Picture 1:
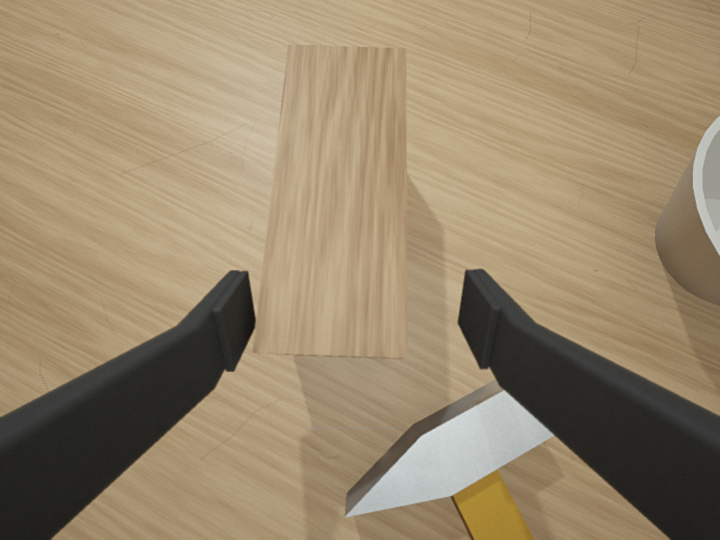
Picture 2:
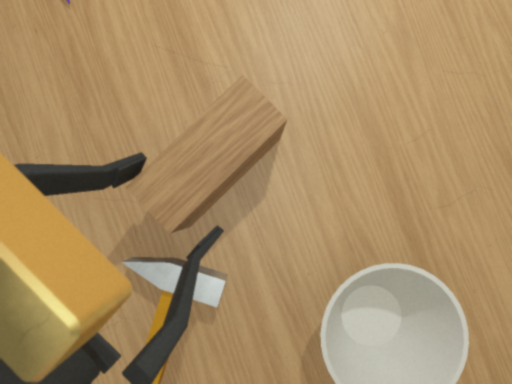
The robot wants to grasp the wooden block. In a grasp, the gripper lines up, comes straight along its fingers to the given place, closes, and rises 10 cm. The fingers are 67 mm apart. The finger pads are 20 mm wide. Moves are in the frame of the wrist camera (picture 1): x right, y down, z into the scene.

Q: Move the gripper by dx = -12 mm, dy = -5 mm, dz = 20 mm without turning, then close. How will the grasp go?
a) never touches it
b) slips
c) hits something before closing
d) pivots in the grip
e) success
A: e

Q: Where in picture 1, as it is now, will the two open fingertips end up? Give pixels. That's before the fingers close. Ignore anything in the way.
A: (239, 281) and (414, 280)

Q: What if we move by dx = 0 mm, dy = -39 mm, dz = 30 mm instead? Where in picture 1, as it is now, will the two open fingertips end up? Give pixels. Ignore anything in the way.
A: (276, 198) and (438, 197)

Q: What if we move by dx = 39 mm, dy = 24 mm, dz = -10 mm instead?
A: (374, 382) and (603, 380)
